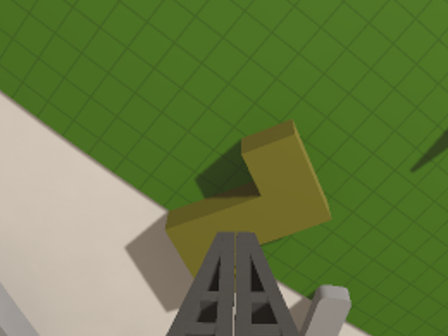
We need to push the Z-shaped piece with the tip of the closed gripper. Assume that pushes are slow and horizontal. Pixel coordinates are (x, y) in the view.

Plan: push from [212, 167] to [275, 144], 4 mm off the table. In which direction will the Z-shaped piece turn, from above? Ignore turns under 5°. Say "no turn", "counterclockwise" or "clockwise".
clockwise
